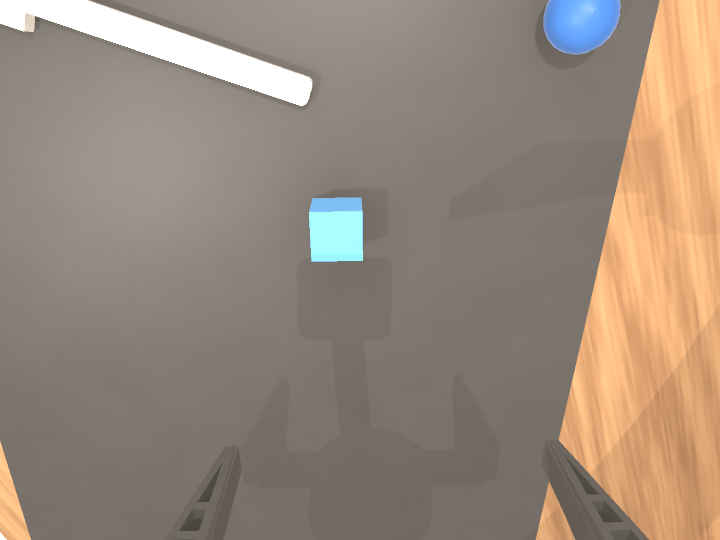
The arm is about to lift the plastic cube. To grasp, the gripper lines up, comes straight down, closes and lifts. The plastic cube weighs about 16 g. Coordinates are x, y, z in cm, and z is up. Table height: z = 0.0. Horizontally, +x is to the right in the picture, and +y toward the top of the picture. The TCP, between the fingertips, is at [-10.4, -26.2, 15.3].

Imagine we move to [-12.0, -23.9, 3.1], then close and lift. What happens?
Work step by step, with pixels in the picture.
Open fingertips: [252, 237] and [430, 235]
Their height above the table: 3.1 cm
Way in: clear.
Between the pads: nothing. They close 0.5 cm short of it.
Answer: The fingers miss it, and close on air.

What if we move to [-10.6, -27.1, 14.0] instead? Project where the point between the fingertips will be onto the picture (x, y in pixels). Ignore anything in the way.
[381, 447]

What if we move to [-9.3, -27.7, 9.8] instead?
[409, 383]

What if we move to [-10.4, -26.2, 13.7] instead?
[388, 417]

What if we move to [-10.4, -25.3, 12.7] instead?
[386, 374]

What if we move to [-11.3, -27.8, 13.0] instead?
[360, 442]

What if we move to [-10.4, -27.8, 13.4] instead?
[386, 449]
